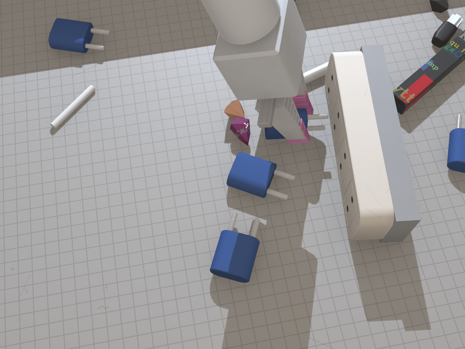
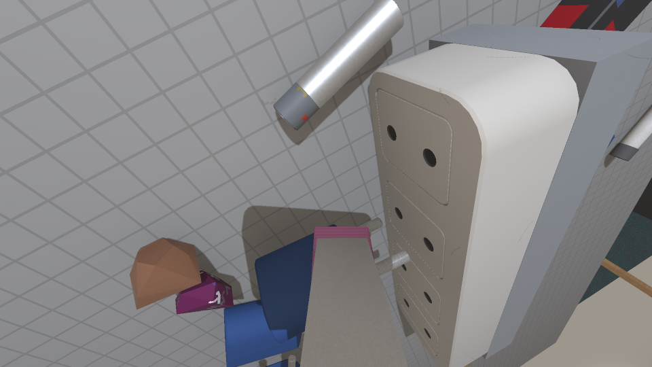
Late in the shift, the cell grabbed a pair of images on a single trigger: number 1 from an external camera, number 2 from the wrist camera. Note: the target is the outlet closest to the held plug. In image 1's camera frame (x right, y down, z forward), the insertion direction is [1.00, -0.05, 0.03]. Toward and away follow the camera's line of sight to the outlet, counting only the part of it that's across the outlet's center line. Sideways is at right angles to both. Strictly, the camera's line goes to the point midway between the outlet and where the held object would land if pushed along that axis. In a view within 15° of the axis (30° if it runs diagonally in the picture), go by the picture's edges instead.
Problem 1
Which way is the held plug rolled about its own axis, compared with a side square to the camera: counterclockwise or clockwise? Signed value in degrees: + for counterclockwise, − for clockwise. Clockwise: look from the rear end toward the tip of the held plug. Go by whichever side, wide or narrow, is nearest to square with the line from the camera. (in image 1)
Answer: 31

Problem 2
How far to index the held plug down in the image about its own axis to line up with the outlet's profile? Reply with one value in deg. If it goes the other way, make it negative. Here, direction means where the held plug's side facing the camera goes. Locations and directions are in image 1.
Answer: 0

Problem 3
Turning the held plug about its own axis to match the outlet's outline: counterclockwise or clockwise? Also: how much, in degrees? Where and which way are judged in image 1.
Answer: 0°

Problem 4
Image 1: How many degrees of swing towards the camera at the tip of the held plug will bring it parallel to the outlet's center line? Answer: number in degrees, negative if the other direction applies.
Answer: 0
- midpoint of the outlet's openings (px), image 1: [336, 121]
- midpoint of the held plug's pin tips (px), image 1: [326, 122]
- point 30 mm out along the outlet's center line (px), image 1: [301, 123]
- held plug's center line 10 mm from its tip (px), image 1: [314, 122]
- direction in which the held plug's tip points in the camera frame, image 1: [1.00, -0.05, 0.02]
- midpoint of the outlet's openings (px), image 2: [412, 227]
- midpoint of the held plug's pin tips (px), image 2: [393, 237]
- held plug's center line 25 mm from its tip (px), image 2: [335, 264]
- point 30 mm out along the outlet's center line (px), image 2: [344, 261]
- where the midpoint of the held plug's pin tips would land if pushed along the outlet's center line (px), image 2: [412, 227]
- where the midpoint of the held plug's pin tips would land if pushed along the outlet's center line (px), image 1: [336, 121]
